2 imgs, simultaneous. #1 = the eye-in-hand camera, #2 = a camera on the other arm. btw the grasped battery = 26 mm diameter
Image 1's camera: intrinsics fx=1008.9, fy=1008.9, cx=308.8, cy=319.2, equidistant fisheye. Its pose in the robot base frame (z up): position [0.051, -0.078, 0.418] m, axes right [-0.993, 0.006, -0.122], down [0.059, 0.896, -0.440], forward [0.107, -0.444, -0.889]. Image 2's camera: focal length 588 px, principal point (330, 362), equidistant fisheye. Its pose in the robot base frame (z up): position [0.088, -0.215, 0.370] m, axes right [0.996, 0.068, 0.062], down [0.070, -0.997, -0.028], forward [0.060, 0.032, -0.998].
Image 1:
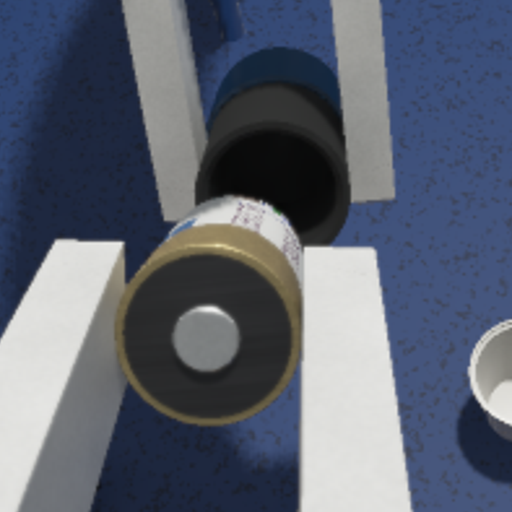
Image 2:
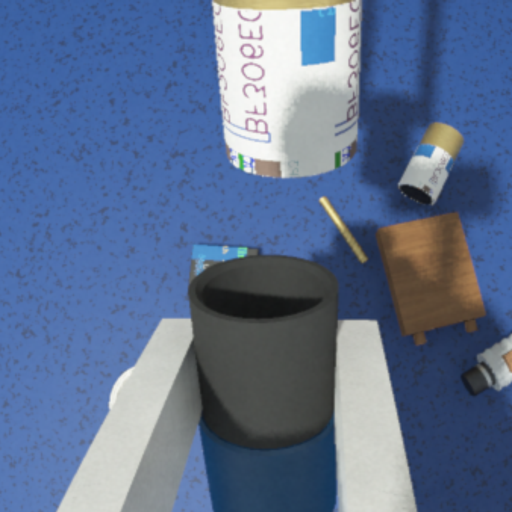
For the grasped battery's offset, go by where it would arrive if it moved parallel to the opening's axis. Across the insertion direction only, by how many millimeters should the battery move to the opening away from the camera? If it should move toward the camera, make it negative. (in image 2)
-1 mm
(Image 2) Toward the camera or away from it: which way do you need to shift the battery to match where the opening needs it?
Toward
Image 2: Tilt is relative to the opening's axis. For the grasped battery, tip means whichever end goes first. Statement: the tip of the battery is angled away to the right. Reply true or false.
true
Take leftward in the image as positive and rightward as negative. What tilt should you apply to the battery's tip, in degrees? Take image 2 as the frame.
2°
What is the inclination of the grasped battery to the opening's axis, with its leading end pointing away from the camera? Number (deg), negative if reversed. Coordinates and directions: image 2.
13
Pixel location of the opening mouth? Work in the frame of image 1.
(272, 196)
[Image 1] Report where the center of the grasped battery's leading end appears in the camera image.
(234, 265)
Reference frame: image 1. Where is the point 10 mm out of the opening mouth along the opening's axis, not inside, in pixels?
(270, 213)
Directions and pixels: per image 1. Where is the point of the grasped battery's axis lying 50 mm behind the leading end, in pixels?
(206, 338)
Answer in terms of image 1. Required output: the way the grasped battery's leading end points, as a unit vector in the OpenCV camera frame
[0.00, -0.25, 0.97]
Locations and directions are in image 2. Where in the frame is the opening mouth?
(263, 284)
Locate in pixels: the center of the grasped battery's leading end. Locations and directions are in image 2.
(291, 148)
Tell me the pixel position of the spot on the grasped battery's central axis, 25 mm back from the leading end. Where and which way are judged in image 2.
(288, 29)
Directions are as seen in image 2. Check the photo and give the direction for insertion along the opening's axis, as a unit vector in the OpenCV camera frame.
[-0.02, 0.82, 0.56]
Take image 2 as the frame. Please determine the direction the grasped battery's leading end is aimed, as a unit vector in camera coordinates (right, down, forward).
[-0.01, 0.68, 0.73]
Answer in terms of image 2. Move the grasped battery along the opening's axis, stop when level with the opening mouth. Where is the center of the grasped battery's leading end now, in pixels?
(292, 281)
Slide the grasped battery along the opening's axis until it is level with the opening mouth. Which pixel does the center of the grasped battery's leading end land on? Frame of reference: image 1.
(243, 206)
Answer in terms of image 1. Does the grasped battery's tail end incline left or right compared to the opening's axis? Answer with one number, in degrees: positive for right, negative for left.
-2
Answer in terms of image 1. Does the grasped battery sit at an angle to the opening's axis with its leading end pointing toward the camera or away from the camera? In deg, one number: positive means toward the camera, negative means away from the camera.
-13
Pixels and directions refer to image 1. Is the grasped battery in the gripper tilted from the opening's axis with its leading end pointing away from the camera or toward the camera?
Away
